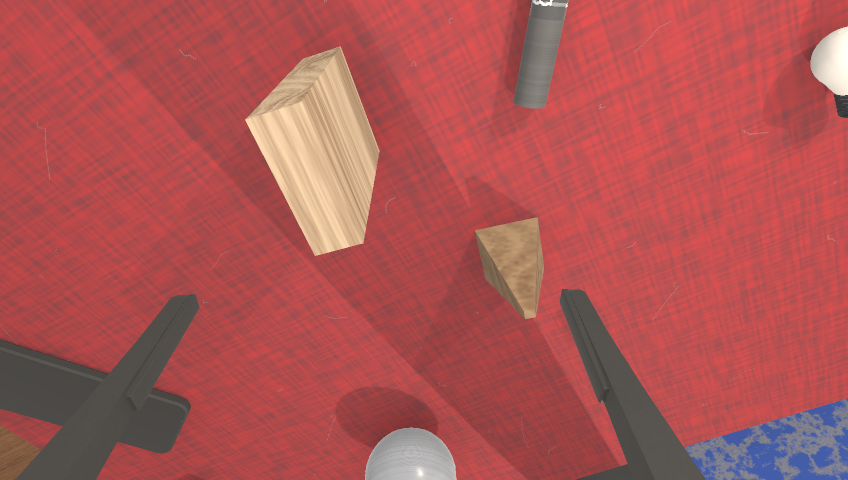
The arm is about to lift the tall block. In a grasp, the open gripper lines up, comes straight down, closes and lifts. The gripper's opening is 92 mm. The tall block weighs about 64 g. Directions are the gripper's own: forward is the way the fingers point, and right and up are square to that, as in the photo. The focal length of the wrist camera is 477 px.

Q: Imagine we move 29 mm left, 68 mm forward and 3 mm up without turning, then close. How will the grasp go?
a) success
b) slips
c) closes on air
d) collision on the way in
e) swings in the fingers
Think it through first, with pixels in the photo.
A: Open fingertips: [187, 177] and [436, 174]
Their height above the table: 86 mm
Way in: clear.
The fingers overlap it by 8 mm from their tips.
Width at the pads: 21 mm
Once gripped, the pads press on it about 15° from head-on.
Weight: about 64 g
Center of mass: [329, 139], 1 mm horizontally from the middle of where it's gripped
The pads can hold that.
Answer: a

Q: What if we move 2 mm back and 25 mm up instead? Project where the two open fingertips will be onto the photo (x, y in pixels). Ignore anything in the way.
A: [164, 216] and [579, 211]

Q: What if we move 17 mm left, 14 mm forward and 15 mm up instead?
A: [139, 221] and [490, 217]

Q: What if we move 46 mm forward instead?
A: [250, 212] and [525, 209]

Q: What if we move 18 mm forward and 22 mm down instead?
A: [239, 318] and [535, 314]
